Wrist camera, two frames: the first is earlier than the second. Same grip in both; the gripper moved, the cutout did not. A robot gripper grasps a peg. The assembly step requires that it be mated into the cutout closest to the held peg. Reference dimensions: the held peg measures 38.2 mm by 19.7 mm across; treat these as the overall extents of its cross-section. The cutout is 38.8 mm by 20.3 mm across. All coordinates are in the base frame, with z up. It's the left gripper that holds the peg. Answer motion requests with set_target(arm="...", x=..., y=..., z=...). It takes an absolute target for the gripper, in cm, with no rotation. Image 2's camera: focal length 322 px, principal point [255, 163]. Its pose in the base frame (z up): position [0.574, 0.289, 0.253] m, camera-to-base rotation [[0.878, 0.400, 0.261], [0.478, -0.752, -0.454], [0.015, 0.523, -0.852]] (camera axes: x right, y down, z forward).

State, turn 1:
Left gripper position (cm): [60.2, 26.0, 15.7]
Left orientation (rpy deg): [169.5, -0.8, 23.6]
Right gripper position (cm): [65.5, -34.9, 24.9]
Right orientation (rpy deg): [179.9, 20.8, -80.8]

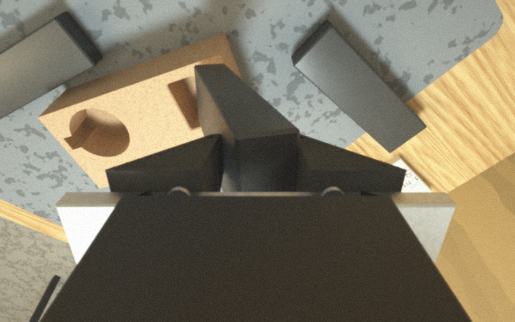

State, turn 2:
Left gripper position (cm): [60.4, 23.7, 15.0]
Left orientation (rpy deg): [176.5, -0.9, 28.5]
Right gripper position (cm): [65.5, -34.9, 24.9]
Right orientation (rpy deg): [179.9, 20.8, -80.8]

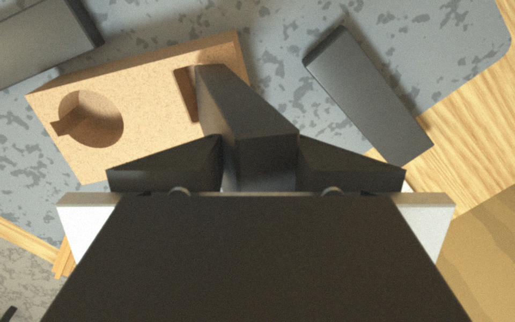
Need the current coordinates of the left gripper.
[60.4, 23.7, 15.0]

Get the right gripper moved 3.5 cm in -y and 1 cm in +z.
set_target(arm="right", x=65.5, y=-38.4, z=25.9)
